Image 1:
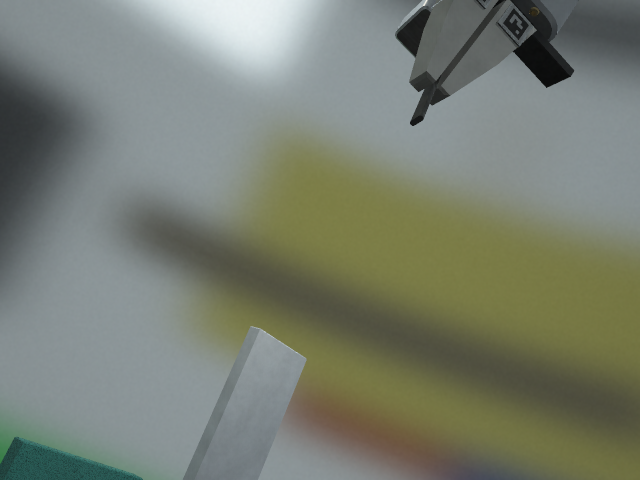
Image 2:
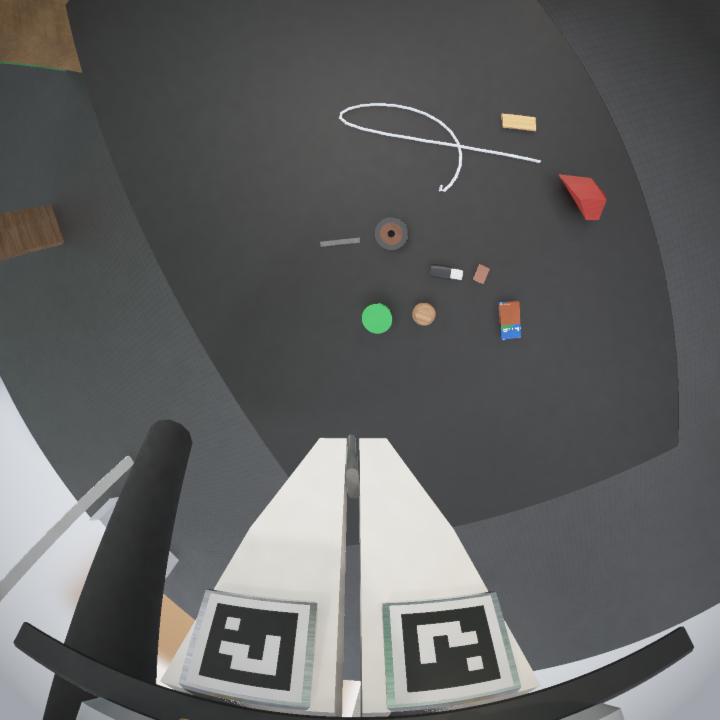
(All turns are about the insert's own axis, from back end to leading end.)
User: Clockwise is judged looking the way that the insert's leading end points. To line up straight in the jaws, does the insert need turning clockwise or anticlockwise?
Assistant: Clockwise
